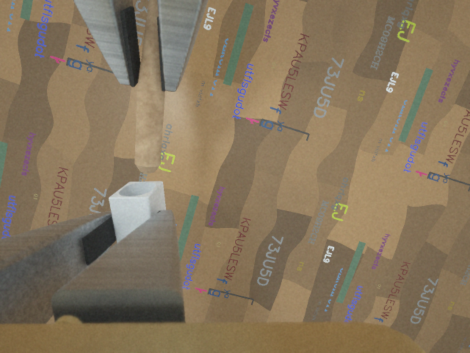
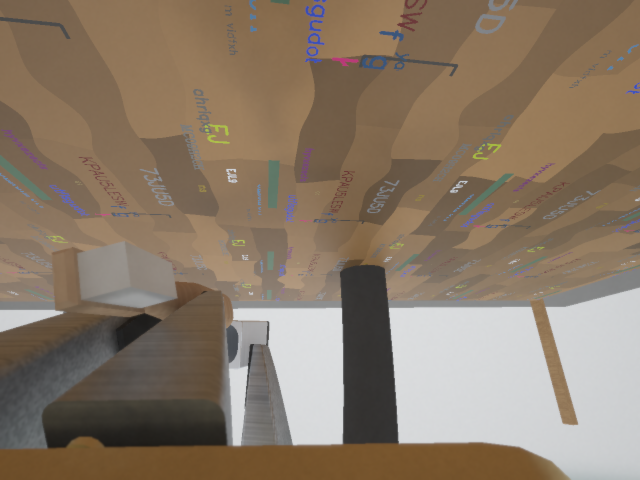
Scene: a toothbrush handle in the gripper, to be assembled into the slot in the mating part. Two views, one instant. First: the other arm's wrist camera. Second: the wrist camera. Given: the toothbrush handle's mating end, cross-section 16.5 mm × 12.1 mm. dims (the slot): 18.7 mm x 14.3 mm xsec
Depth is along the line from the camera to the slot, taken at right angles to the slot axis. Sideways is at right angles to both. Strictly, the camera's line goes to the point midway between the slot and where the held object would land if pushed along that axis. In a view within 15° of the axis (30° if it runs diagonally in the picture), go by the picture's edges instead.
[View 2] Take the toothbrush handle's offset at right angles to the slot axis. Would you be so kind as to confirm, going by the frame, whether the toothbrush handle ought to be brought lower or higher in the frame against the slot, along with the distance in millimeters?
Lower, 14.4 mm
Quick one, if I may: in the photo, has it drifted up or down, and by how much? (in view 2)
Up, 14.4 mm
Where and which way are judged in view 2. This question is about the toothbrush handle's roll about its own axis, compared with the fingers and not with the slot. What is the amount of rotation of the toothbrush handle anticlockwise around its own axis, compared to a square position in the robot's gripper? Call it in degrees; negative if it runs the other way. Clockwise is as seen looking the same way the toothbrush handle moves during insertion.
14.3
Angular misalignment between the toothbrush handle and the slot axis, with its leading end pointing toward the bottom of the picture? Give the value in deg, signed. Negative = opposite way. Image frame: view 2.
1.5
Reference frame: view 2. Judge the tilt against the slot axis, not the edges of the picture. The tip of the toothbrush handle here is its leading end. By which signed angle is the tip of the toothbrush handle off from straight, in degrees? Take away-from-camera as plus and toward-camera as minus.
+9.4°
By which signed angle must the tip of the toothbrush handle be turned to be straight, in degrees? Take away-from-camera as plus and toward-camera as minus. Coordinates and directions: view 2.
-9.4°
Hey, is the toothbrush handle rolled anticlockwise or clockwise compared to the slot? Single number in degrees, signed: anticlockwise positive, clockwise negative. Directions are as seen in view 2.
16.8
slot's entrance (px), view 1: (137, 188)
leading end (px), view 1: (147, 170)
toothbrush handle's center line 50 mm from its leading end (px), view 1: (152, 64)
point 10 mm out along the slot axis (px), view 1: (134, 167)
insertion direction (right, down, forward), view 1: [0.02, 0.95, 0.30]
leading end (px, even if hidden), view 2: (221, 312)
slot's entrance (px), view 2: (223, 344)
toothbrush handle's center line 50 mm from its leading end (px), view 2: (177, 302)
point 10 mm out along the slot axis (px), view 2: (213, 345)
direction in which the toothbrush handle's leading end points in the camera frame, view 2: [0.01, 0.26, 0.96]
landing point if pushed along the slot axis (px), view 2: (226, 312)
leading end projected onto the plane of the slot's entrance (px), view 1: (148, 178)
